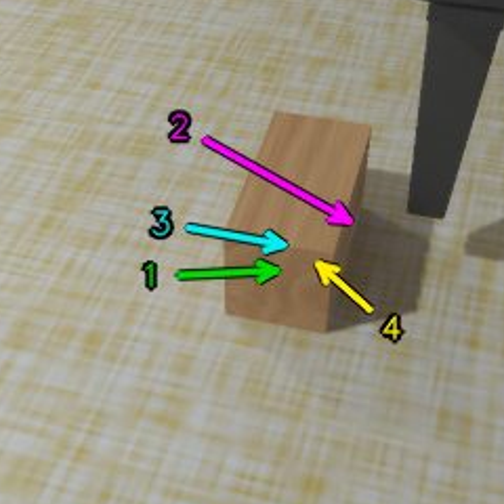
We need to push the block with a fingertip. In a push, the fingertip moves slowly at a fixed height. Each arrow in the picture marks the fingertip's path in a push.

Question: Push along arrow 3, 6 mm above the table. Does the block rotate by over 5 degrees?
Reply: No

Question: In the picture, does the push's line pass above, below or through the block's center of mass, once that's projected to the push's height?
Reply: Through it

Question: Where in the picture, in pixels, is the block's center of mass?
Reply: [299, 218]

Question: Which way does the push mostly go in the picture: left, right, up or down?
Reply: right
